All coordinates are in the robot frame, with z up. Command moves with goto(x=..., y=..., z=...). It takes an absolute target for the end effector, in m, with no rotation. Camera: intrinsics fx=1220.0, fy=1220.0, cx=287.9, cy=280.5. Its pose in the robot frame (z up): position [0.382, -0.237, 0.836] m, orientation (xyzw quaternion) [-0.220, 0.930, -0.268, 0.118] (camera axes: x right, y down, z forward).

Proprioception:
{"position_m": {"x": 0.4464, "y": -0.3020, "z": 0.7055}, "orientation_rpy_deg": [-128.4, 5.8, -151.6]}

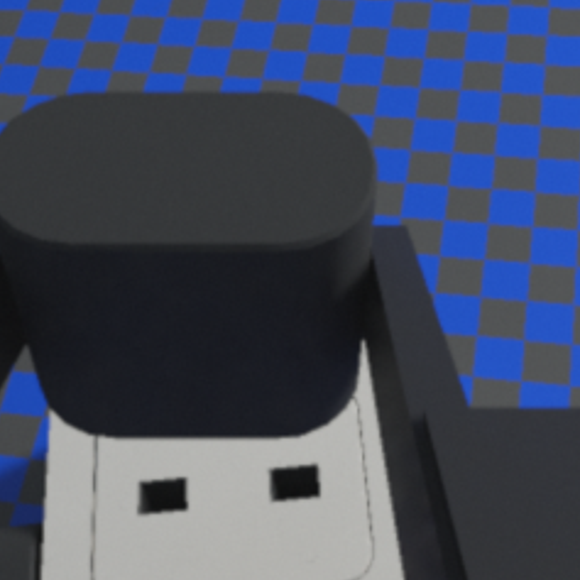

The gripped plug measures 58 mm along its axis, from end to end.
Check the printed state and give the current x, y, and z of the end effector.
{"x": 0.4464, "y": -0.3020, "z": 0.7055}

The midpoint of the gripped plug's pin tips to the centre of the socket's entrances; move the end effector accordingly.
goto(x=0.4465, y=-0.3022, z=0.6827)

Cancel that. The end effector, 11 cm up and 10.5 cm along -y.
goto(x=0.4464, y=-0.4070, z=0.8155)
